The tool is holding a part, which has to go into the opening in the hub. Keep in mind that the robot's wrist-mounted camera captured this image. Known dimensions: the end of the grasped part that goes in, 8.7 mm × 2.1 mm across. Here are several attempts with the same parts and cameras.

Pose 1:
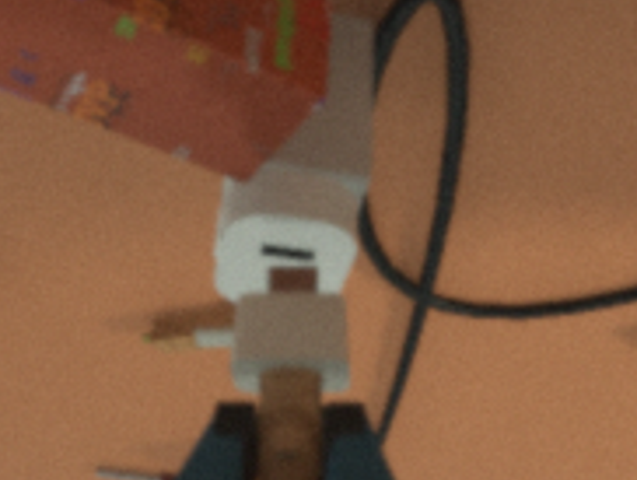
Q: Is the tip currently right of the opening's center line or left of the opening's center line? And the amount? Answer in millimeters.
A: right, 1.3 mm

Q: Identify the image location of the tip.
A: (293, 269)

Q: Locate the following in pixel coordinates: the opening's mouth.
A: (287, 252)

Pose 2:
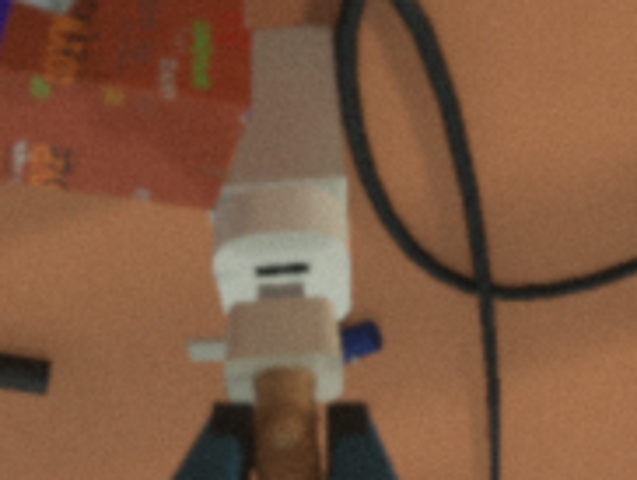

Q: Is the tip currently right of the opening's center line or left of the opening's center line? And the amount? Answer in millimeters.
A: left, 0.4 mm

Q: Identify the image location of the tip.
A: (280, 287)

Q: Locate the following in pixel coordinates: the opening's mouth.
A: (282, 269)

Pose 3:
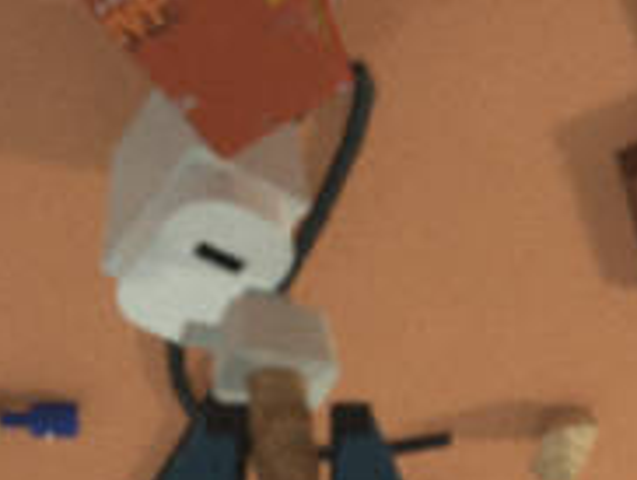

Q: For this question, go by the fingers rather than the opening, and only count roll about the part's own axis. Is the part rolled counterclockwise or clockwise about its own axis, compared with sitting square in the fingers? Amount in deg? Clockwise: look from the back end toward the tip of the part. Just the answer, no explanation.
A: clockwise, 23°

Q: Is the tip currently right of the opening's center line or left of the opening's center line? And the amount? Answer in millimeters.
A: right, 8.0 mm

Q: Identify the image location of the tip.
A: (266, 293)

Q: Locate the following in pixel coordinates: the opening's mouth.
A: (219, 258)

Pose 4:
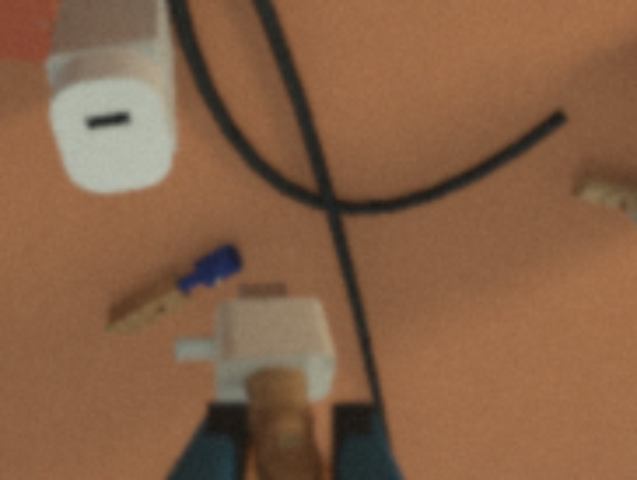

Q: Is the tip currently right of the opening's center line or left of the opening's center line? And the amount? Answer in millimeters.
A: right, 29.0 mm

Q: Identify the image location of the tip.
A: (261, 286)

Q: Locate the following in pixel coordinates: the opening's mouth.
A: (108, 120)

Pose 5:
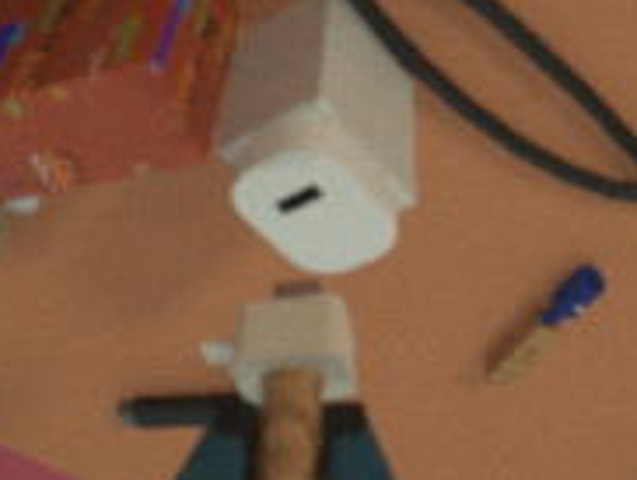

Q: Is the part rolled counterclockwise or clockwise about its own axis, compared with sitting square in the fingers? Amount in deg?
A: counterclockwise, 11°

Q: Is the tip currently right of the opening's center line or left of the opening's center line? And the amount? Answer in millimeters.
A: right, 1.5 mm

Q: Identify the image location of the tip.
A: (298, 284)

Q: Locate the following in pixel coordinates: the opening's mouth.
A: (299, 199)

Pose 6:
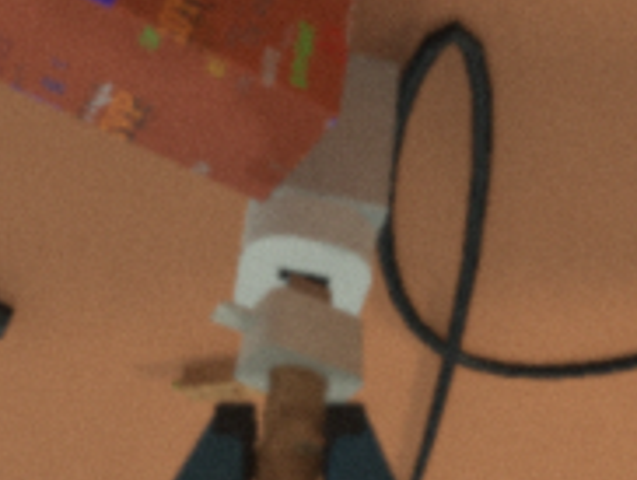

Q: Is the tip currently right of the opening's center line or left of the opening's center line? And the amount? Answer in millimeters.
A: right, 1.2 mm

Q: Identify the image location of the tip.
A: (309, 284)

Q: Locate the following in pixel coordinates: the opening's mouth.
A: (303, 278)

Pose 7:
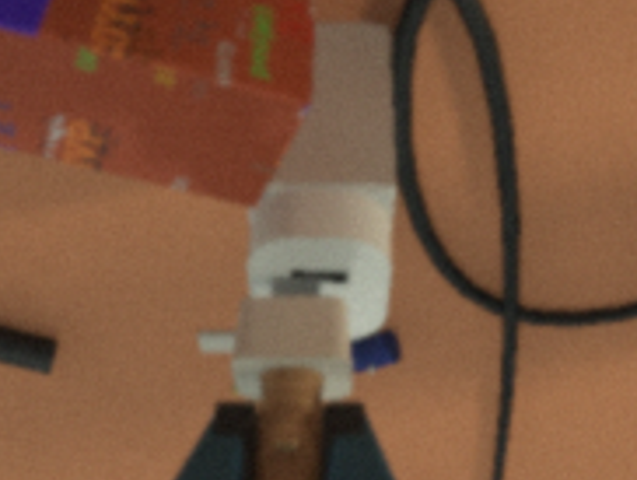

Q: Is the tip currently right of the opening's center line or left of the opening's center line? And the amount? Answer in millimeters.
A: left, 4.1 mm

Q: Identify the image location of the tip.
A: (296, 279)

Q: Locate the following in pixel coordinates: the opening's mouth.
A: (319, 276)

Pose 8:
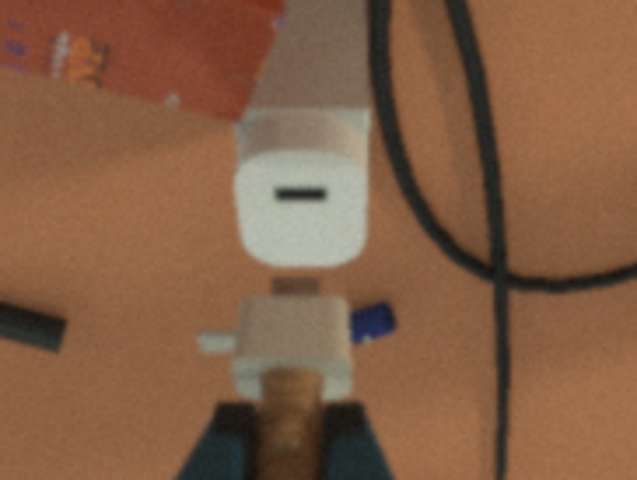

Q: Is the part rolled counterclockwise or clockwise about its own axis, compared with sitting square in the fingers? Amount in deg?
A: 0°

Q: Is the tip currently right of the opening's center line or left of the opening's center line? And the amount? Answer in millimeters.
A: 0.0 mm

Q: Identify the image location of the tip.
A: (296, 279)

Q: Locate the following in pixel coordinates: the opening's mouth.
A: (300, 194)
